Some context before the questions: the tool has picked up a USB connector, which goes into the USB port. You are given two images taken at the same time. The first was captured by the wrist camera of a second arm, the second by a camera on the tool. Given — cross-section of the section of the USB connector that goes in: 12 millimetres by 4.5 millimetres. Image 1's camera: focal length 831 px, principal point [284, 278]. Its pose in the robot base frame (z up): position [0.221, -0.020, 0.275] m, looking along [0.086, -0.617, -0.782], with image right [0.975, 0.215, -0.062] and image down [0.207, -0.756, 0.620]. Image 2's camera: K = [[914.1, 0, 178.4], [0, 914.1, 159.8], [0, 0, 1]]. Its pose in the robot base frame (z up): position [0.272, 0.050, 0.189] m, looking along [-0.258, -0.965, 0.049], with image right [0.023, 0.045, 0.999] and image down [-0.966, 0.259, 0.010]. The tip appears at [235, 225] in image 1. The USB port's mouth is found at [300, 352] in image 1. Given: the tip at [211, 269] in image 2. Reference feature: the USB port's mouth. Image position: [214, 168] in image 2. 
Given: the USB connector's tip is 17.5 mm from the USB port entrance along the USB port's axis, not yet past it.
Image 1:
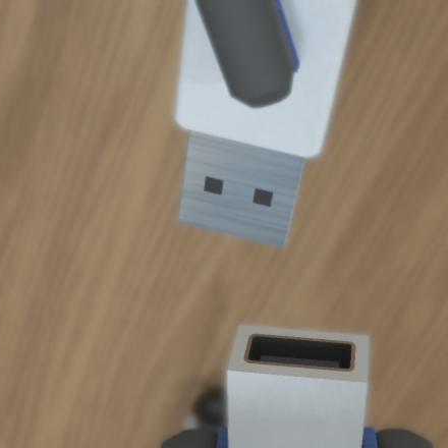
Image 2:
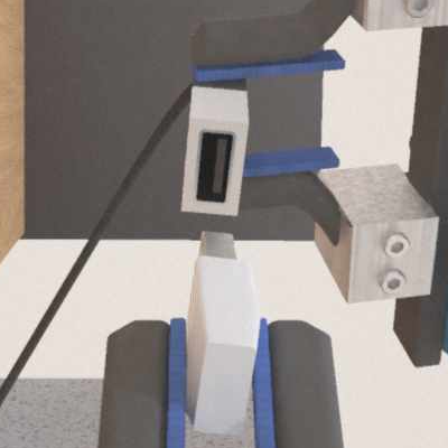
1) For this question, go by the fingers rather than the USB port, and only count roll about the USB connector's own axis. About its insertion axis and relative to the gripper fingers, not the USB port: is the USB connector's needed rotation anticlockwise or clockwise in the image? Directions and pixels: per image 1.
anticlockwise
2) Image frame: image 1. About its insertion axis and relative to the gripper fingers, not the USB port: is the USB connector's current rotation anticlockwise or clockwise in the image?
clockwise
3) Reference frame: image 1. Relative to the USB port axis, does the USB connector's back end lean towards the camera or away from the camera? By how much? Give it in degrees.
towards, 3.4°
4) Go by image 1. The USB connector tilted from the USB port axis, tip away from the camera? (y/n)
yes
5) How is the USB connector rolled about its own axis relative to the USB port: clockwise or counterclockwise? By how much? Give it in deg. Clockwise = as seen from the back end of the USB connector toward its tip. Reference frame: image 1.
clockwise, 2.7°
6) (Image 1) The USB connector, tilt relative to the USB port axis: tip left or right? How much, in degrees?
left, 8.9°
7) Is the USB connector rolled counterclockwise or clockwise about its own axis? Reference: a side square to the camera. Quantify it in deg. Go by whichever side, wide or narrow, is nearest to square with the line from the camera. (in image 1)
clockwise, 6.7°
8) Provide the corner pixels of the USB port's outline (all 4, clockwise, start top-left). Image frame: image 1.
[253, 336], [352, 344], [350, 369], [247, 360]
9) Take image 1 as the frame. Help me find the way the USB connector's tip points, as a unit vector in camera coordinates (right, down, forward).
[-0.18, 0.79, 0.59]
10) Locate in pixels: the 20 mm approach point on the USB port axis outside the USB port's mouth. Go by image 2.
[213, 233]
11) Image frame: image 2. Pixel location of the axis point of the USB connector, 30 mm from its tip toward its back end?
[223, 378]
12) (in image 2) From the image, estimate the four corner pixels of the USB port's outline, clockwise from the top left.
[202, 131], [233, 134], [225, 203], [195, 200]
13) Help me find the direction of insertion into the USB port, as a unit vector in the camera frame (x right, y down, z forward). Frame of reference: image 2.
[0.04, -0.44, 0.89]
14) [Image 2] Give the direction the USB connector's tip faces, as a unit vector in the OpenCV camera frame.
[-0.01, -0.30, 0.95]
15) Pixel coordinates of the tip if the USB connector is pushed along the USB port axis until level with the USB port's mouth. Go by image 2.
[212, 210]
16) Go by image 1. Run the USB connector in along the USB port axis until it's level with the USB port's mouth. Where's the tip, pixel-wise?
[236, 349]
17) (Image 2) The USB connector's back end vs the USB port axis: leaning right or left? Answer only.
right
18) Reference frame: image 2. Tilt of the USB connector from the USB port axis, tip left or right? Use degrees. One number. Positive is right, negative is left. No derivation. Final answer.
-3.0
